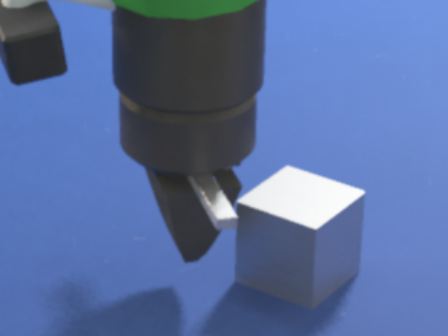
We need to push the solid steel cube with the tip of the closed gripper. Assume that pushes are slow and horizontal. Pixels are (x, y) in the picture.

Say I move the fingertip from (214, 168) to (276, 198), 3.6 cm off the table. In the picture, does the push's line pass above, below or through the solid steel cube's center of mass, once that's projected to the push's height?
Through it

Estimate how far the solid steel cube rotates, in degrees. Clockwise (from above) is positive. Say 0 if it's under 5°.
0
